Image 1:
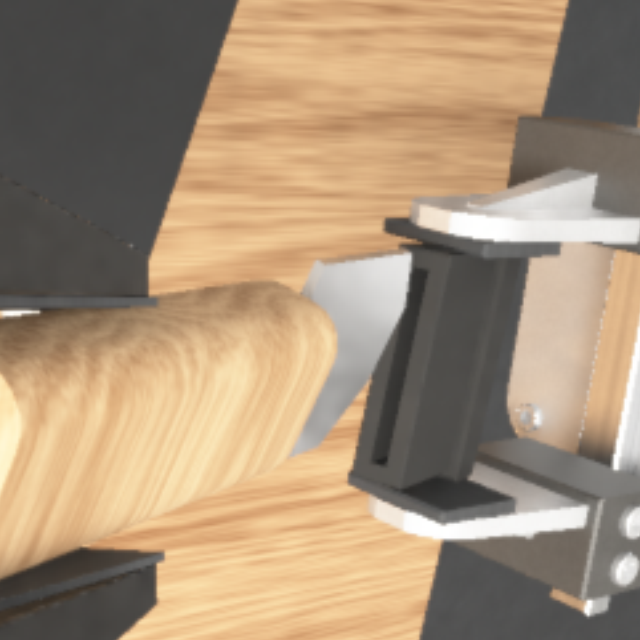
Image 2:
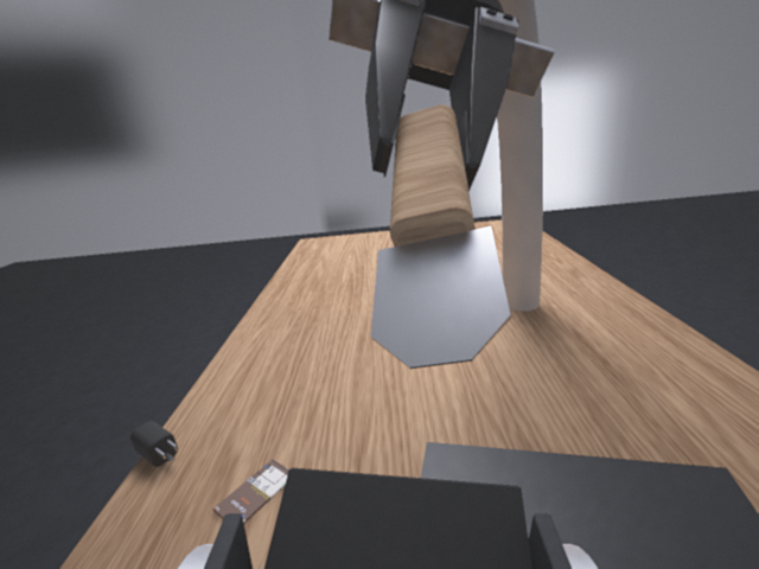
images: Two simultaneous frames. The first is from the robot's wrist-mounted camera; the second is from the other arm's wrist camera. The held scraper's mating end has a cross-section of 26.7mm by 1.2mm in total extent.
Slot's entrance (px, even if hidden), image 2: [402, 484]

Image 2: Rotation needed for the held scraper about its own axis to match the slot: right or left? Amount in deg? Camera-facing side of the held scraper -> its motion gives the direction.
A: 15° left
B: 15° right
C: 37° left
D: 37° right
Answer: B

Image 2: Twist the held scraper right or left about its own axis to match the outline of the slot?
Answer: Right
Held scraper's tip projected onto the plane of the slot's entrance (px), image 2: [440, 478]

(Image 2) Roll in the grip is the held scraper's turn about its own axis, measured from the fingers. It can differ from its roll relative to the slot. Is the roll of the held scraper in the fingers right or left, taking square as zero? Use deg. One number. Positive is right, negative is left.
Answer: -30
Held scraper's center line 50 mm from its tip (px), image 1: [194, 395]
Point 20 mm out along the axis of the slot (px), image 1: [343, 379]
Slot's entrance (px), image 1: [399, 367]
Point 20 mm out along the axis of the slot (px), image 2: [409, 368]
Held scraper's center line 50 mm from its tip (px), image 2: [430, 199]

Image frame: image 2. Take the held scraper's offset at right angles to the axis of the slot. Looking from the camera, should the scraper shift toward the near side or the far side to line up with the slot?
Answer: Far side

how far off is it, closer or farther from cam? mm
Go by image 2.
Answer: closer, 3.8 mm
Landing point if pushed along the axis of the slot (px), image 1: [433, 335]
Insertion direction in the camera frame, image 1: [0.47, -0.10, 0.88]
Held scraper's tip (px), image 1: [384, 343]
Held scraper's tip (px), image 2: [440, 364]

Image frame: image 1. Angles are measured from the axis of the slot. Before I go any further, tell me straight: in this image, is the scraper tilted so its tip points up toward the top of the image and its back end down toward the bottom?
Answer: Yes

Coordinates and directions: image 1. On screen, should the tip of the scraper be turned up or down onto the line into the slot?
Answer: down
